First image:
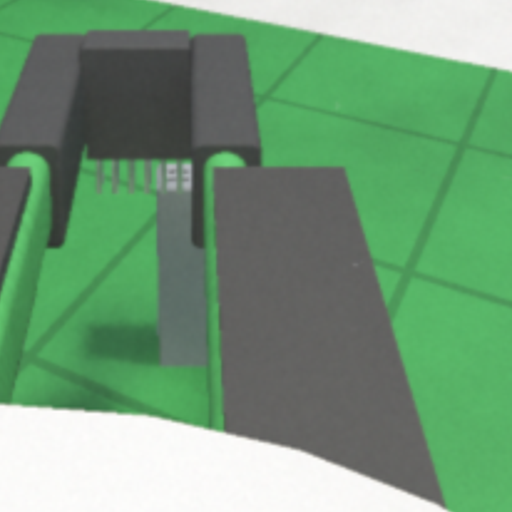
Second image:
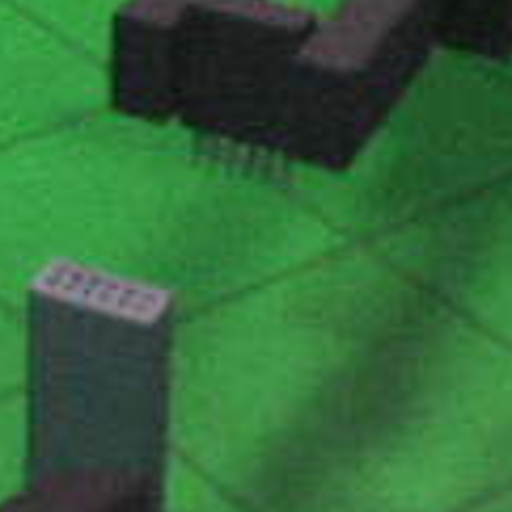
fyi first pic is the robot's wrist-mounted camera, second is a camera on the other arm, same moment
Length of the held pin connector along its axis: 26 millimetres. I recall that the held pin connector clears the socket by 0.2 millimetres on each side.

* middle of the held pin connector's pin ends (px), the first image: [139, 187]
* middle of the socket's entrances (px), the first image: [206, 174]
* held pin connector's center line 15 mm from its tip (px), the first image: [138, 101]
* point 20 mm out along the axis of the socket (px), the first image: [206, 74]
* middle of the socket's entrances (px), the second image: [100, 289]
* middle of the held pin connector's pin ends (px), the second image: [240, 173]
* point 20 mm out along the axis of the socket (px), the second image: [104, 160]
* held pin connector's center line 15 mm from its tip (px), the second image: [246, 77]
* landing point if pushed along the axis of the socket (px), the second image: [236, 236]
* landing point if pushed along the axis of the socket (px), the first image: [141, 244]
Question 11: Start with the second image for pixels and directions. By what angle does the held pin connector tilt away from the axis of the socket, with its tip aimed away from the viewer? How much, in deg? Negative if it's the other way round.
-0.1
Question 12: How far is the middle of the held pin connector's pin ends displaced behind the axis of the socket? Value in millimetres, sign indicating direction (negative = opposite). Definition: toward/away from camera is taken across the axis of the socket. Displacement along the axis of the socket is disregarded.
14
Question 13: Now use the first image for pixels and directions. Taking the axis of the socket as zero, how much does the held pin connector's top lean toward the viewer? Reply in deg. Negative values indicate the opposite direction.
0.1
